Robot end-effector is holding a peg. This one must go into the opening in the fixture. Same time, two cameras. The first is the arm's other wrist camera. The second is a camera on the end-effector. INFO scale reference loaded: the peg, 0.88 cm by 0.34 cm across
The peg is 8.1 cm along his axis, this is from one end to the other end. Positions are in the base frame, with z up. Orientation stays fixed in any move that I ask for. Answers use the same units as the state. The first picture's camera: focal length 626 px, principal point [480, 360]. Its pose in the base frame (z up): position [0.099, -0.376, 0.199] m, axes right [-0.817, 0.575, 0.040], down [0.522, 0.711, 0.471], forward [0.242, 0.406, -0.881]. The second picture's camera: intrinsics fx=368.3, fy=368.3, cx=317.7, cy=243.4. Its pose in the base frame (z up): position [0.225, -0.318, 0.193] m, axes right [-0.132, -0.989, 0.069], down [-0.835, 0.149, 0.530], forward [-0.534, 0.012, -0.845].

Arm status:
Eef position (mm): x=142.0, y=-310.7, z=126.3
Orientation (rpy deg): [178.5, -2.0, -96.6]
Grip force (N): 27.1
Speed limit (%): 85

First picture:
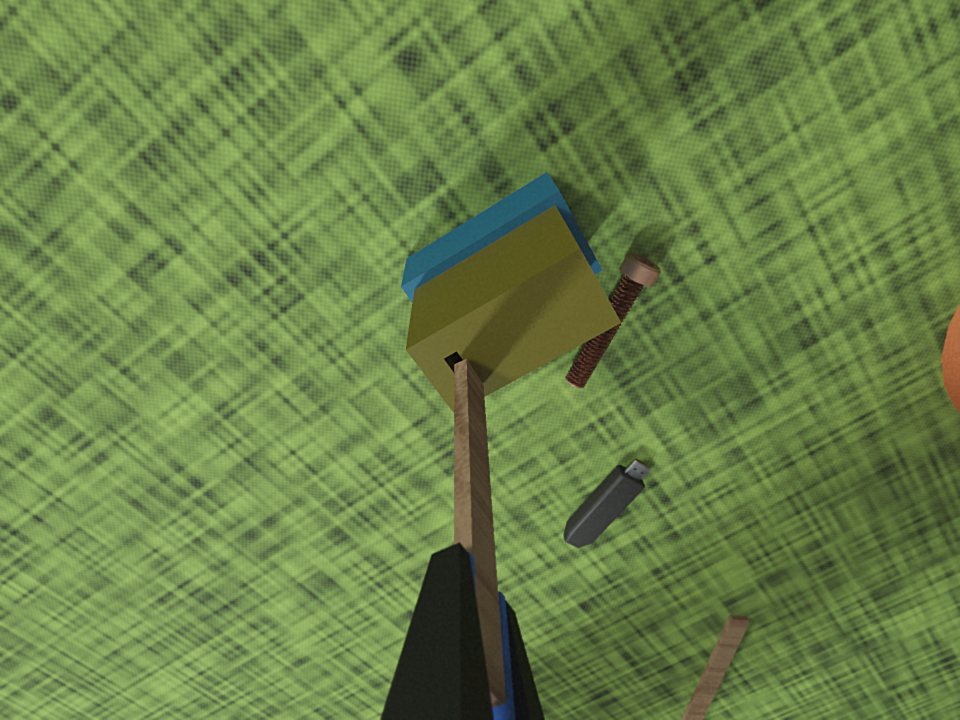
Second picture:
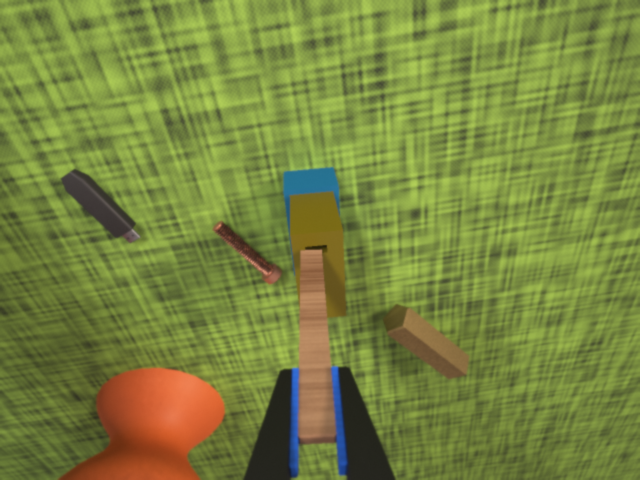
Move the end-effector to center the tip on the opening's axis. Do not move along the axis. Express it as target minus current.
x=1.0, y=-2.3, z=0.0
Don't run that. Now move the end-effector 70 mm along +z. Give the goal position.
x=142.0, y=-310.7, z=196.3
